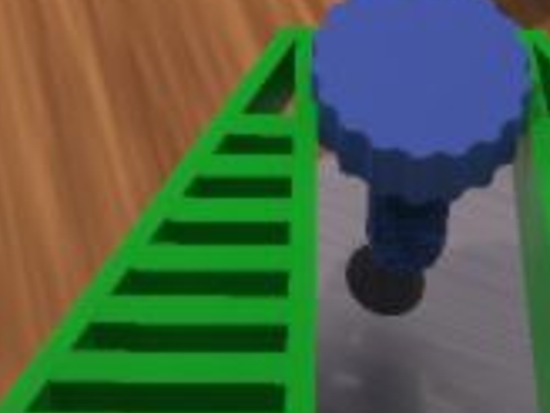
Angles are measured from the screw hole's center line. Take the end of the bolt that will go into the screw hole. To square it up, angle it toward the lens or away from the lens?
Toward the lens

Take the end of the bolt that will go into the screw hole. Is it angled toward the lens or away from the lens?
Away from the lens

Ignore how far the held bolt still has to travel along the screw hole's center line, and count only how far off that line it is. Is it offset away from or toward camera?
Toward

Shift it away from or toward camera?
Away

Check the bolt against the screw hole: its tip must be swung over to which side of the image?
Left

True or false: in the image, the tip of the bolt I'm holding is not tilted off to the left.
True

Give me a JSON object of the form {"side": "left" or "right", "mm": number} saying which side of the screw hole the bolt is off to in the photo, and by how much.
{"side": "right", "mm": 1}

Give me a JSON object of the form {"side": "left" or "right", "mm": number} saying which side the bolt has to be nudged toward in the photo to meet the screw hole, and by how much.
{"side": "left", "mm": 1}

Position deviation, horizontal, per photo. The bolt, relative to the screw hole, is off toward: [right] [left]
Right
